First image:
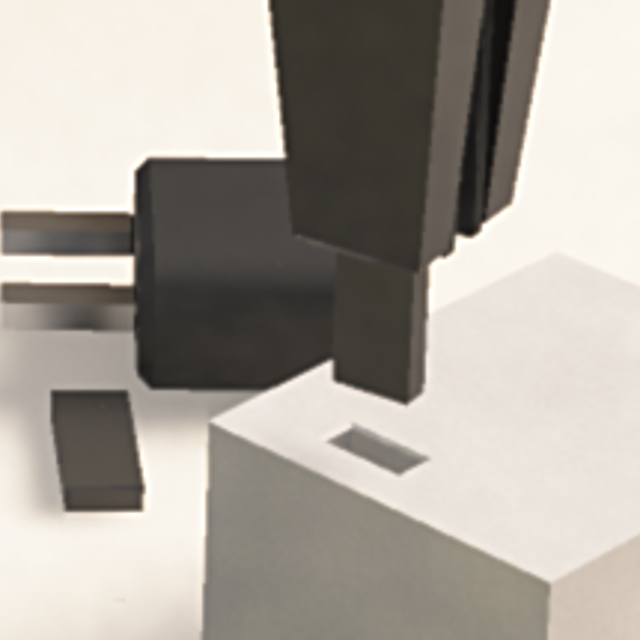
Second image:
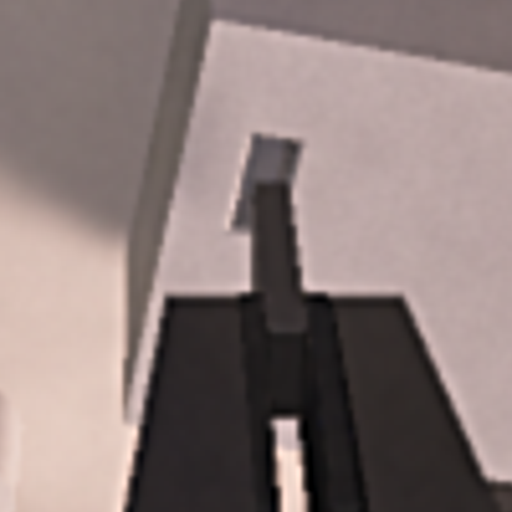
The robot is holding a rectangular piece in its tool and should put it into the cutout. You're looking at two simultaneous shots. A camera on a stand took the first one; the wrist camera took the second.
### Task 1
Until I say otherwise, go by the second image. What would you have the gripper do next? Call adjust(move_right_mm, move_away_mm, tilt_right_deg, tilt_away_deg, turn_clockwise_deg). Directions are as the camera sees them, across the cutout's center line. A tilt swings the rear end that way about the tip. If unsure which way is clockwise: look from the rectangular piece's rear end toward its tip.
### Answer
adjust(-0.1, 0.0, 0, 0, 11)
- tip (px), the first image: (377, 390)
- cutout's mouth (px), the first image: (374, 448)
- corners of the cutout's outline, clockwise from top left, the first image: (323, 438), (350, 424), (425, 458), (398, 472)
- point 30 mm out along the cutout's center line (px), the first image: (384, 219)
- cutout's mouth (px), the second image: (264, 186)
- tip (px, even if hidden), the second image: (269, 223)
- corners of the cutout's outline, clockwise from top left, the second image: (252, 135), (299, 143), (275, 235), (230, 228)
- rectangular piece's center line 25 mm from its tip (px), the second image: (283, 361)
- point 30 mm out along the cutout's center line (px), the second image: (280, 345)
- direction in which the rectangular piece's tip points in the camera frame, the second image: [0.00, -0.55, 0.84]
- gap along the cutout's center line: 7.6 mm
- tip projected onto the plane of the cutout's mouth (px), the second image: (265, 186)
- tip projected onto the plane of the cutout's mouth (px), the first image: (375, 447)
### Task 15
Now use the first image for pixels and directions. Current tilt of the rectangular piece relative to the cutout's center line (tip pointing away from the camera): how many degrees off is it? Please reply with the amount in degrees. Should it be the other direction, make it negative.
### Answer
0
